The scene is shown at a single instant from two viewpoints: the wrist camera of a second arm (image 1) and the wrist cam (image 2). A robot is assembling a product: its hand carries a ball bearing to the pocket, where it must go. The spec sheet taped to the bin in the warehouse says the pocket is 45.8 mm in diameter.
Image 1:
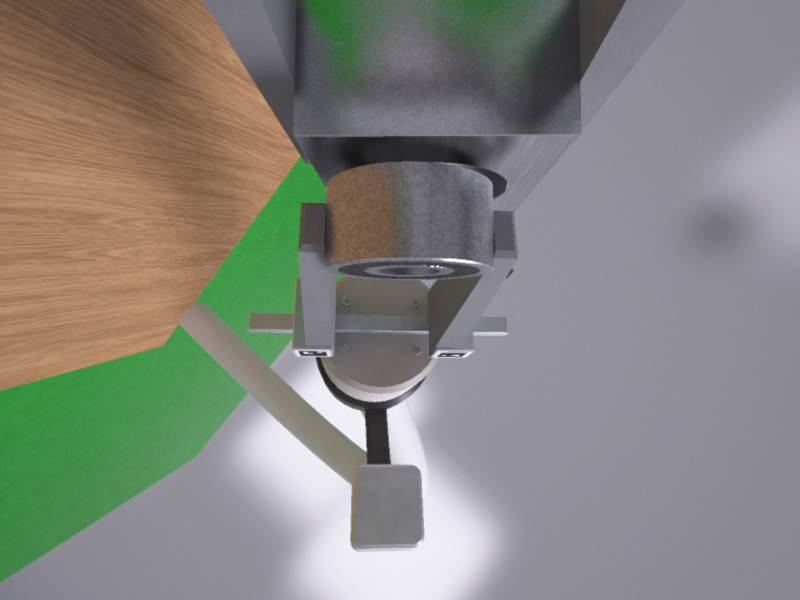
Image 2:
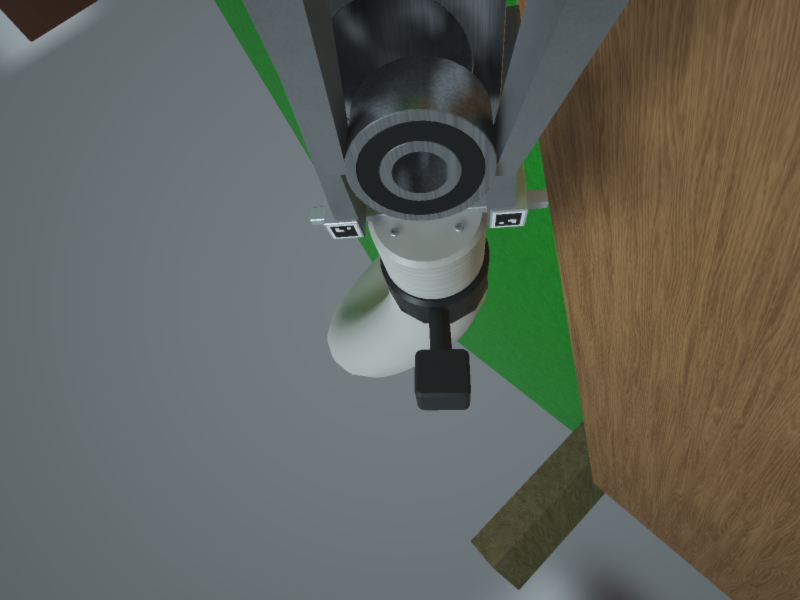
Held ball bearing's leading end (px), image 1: [409, 191]
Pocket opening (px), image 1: [430, 190]
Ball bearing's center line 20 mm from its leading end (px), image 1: [408, 264]
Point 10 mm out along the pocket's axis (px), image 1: [429, 222]
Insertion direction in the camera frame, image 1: [0.01, -1.00, 0.06]
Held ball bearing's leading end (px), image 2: [420, 122]
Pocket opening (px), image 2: [394, 73]
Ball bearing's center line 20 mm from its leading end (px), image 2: [420, 168]
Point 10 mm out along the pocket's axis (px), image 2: [394, 95]
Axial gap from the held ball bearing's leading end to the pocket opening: 4.8 mm
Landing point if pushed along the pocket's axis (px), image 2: [420, 111]
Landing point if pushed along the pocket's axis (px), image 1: [409, 174]
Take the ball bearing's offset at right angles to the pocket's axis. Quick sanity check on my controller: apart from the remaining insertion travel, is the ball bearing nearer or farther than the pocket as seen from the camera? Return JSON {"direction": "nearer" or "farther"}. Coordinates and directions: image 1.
{"direction": "nearer"}
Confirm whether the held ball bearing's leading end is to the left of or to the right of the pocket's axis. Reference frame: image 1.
Left
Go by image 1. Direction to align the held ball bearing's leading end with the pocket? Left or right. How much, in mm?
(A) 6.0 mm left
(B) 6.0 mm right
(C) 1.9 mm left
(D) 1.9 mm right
B
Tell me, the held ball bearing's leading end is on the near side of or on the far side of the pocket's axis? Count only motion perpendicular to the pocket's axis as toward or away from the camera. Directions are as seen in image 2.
Far side
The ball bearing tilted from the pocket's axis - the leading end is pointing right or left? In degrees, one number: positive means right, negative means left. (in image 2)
0
